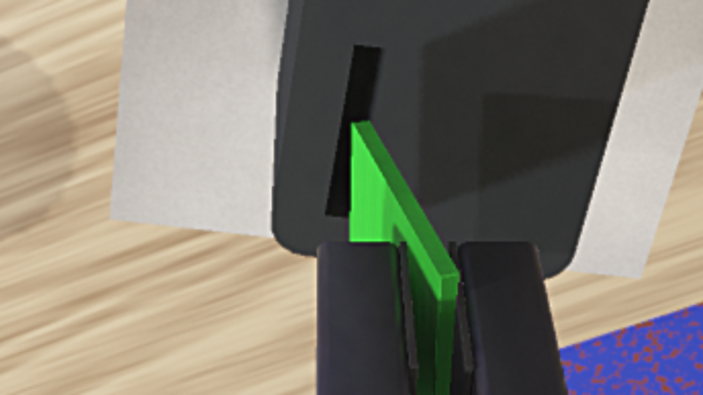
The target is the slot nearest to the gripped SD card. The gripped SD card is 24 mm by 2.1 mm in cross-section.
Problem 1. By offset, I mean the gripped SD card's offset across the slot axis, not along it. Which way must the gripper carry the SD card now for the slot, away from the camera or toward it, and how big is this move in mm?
Toward the camera, 4.2 mm.
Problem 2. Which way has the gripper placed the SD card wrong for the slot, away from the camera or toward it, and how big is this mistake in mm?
Away from the camera, 4.2 mm.
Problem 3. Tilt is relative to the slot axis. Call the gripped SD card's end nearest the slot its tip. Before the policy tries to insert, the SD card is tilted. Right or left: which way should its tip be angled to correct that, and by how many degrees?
Right, 15 degrees
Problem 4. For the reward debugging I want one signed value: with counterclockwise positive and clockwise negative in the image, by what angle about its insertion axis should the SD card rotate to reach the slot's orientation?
-8°
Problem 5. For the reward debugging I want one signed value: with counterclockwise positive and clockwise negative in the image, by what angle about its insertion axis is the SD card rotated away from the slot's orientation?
8°
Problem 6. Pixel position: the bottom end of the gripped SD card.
(358, 204)
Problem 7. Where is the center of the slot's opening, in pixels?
(354, 135)
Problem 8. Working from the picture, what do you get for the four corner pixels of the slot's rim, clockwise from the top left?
(354, 44), (387, 48), (355, 219), (324, 215)
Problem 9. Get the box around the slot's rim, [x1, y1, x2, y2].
[324, 44, 387, 219]
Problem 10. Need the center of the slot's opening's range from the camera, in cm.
18.9 cm
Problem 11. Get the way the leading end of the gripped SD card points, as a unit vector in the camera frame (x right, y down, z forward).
[-0.27, -0.52, 0.81]
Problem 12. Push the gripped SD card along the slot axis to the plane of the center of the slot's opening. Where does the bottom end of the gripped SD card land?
(356, 162)
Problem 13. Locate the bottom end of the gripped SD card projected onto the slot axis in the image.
(356, 176)
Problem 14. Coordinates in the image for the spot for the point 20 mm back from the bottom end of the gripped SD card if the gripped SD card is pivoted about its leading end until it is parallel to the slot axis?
(363, 304)
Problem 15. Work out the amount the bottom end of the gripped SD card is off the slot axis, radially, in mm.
4.2
